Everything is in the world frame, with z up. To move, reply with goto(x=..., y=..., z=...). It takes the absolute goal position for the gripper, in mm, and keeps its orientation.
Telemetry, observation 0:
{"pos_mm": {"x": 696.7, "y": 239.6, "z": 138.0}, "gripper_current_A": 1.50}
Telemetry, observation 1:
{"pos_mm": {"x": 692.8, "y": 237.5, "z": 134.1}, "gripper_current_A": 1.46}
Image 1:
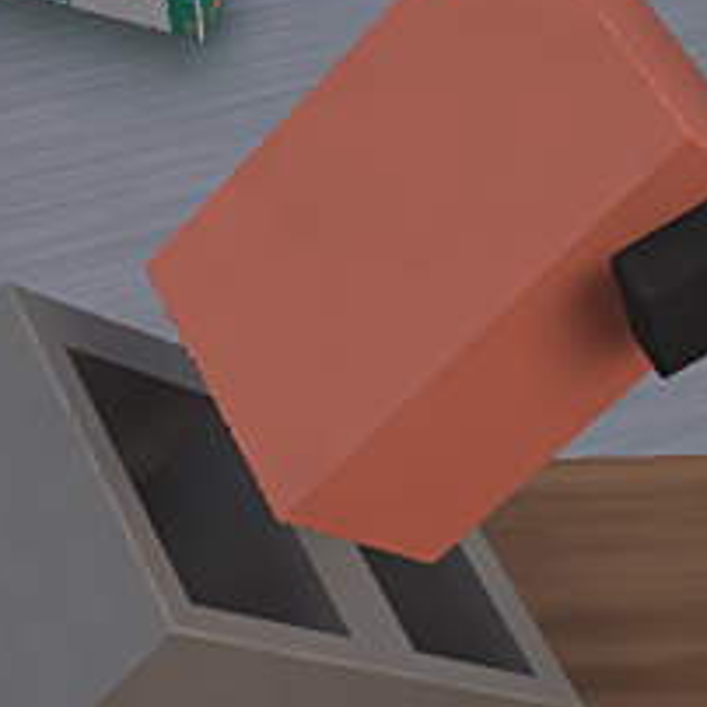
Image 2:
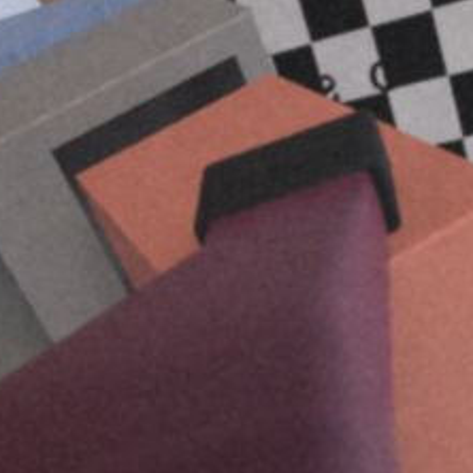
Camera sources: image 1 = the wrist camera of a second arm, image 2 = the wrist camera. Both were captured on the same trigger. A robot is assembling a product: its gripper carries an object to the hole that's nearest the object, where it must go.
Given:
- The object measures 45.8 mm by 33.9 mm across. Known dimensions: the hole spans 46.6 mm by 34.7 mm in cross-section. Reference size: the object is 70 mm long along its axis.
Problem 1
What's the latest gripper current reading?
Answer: 1.46 A
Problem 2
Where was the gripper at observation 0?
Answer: {"x": 696.7, "y": 239.6, "z": 138.0}
